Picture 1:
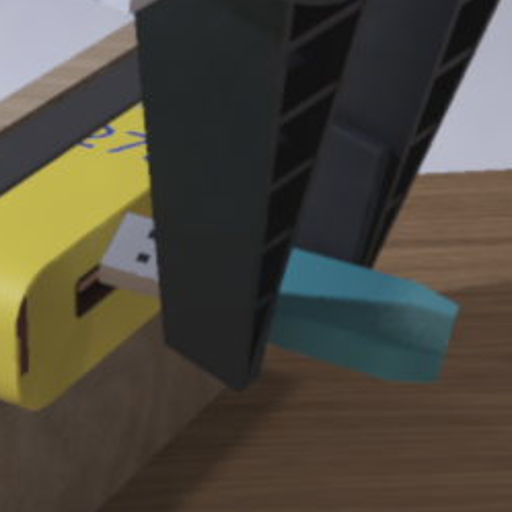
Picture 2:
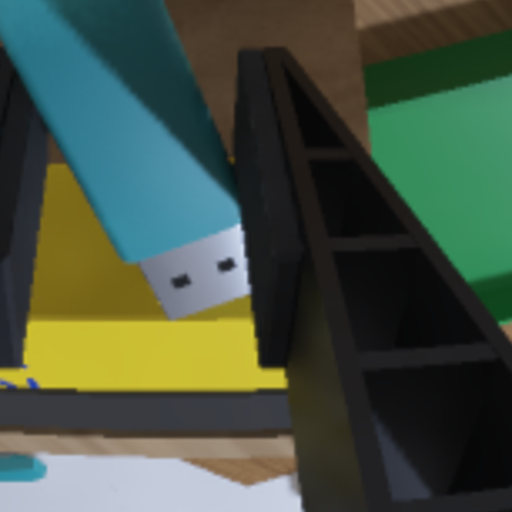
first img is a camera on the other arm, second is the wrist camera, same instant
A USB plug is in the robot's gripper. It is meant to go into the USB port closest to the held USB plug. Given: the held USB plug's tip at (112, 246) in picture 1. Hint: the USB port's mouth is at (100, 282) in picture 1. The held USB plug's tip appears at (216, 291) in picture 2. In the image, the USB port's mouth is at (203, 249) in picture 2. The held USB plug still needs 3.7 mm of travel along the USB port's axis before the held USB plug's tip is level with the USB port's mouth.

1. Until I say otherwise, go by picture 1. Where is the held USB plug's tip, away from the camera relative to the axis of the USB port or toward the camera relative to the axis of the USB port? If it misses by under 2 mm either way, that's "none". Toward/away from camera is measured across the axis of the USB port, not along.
toward

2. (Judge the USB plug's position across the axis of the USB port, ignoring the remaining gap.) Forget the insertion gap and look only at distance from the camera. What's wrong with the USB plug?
Too close to the camera.

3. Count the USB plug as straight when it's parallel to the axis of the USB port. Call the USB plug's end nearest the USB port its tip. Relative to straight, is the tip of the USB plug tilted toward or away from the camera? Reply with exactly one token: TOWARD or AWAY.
TOWARD

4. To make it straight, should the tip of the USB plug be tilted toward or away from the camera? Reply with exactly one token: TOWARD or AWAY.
AWAY

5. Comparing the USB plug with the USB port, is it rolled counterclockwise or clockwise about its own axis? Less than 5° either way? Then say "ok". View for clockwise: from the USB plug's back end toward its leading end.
counterclockwise

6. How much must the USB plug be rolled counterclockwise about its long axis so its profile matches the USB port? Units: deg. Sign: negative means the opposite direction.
-14

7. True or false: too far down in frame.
False

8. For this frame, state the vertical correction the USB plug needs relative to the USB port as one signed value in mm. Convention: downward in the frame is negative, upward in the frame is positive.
-5.9 mm

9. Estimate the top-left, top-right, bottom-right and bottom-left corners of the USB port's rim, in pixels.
(77, 284), (120, 251), (121, 279), (78, 313)

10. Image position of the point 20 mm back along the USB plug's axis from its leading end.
(240, 283)

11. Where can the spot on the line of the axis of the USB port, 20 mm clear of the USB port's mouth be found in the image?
(214, 316)

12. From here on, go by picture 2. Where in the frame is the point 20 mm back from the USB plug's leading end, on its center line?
(155, 168)

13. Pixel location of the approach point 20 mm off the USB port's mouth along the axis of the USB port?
(184, 144)

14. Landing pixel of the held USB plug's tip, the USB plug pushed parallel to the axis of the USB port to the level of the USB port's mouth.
(219, 308)

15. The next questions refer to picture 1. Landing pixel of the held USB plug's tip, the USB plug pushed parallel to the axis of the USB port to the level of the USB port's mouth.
(91, 240)

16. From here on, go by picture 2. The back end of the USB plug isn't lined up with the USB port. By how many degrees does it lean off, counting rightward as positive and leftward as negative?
-11°

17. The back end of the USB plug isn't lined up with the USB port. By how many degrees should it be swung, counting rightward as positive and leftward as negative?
+11°
